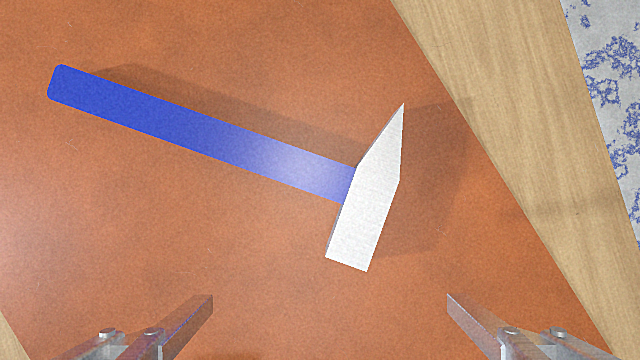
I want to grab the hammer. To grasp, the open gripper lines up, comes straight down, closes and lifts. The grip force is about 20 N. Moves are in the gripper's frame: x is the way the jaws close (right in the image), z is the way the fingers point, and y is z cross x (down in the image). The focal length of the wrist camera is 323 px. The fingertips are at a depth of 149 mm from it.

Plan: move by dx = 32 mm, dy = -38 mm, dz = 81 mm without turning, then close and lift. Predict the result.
It's held firmly, and lifts cleanly.

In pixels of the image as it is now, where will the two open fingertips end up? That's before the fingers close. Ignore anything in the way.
(296, 207) and (449, 205)

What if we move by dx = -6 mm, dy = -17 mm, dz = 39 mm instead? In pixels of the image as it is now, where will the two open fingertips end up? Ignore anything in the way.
(225, 250) and (410, 249)

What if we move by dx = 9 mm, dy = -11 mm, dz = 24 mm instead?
(244, 265) and (446, 264)

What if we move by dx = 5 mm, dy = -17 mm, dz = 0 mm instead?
(222, 267) and (457, 265)

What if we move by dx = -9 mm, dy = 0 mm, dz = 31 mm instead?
(216, 283) and (410, 281)

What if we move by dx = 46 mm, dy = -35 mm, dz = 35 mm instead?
(314, 218) and (506, 216)

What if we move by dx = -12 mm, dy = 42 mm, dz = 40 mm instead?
(218, 348) and (402, 348)
